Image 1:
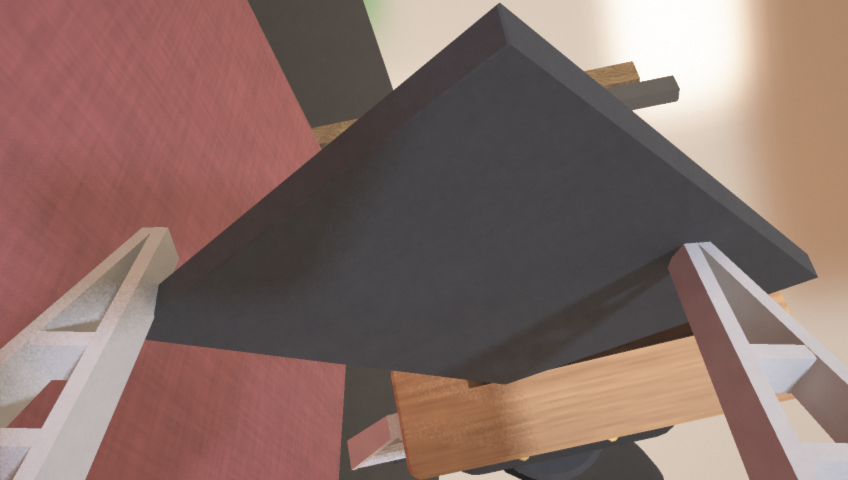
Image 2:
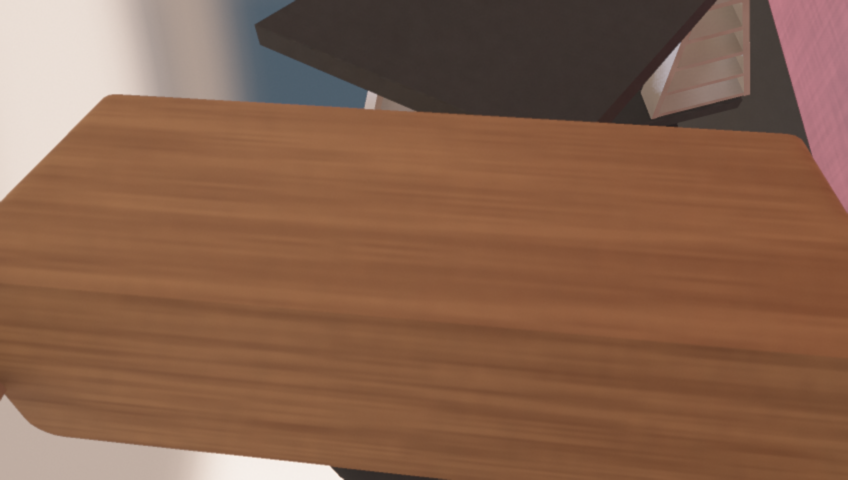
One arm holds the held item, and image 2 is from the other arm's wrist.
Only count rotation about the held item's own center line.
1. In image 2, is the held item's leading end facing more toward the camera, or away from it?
Toward
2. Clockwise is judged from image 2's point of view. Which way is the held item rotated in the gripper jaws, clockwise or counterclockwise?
Clockwise
